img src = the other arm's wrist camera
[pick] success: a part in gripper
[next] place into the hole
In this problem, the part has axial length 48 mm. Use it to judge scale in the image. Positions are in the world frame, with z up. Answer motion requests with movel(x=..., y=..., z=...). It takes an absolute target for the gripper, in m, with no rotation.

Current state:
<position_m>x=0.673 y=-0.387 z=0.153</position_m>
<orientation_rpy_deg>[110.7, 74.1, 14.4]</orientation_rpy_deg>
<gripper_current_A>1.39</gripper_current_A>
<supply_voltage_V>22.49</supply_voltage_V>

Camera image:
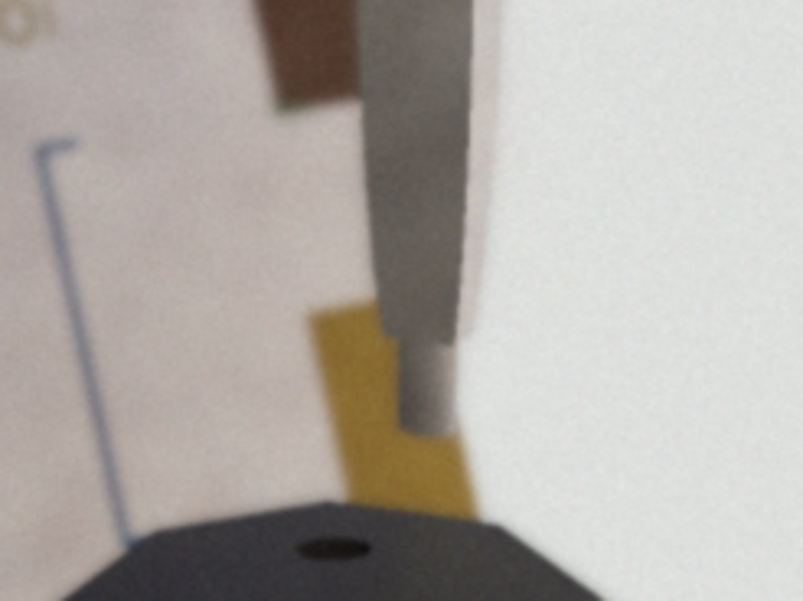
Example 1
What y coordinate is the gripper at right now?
-0.387 m
